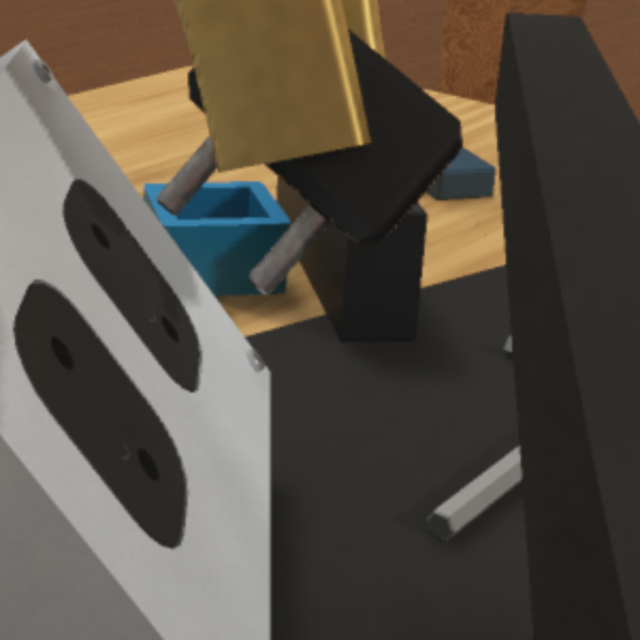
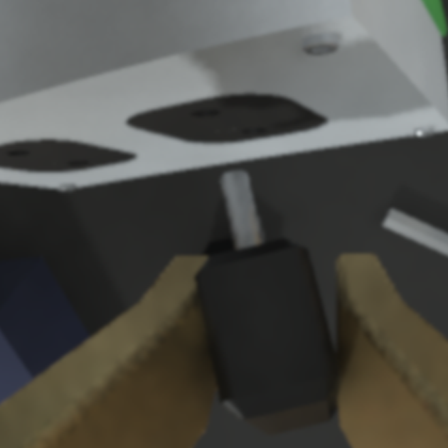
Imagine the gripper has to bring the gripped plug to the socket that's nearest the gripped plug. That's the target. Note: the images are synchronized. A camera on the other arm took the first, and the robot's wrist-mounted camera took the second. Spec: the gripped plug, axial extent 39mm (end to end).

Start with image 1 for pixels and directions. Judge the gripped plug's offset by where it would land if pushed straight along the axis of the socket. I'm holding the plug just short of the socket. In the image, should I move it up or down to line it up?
up
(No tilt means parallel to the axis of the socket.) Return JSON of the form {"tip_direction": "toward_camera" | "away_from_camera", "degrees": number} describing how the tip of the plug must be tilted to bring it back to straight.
{"tip_direction": "away_from_camera", "degrees": 11}
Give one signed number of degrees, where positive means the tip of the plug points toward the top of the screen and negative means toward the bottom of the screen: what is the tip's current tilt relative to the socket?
-17
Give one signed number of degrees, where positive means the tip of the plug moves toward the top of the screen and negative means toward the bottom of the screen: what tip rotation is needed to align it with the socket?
17
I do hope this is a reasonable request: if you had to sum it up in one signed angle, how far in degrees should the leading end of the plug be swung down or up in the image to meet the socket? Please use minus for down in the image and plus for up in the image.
+17°
